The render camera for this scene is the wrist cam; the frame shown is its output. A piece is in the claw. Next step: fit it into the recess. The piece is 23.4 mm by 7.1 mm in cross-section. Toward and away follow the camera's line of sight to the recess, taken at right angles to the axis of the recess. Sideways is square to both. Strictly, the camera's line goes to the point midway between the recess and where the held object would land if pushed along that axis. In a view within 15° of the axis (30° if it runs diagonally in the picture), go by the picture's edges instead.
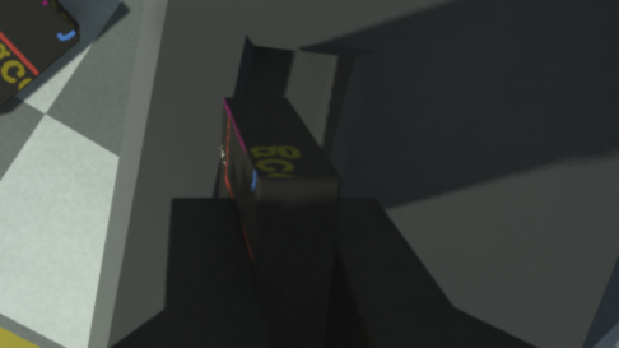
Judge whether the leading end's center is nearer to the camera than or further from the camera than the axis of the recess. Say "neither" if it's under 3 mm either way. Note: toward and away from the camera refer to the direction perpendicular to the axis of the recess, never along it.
Nearer
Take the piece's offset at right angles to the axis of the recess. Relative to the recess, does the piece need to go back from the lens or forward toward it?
Back from the lens, 3.7 mm.
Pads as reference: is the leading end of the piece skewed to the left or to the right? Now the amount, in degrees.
Right, 3 deg
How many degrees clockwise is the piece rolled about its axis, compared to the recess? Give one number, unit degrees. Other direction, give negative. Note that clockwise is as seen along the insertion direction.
-8
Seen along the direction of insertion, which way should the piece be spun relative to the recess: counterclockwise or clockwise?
It should be spun clockwise.
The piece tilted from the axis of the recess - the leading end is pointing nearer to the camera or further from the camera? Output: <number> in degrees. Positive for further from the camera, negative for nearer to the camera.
5
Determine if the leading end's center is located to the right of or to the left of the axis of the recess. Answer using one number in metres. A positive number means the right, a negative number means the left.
-0.0052
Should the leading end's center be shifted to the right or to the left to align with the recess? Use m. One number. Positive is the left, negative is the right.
-0.0052
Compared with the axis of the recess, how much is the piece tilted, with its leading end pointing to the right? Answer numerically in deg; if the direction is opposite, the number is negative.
1
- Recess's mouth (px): [282, 163]
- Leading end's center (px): [249, 192]
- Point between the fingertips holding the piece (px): [267, 245]
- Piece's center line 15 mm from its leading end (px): [272, 252]
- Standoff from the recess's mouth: 0.0093 m
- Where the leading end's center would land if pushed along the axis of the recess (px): [233, 159]
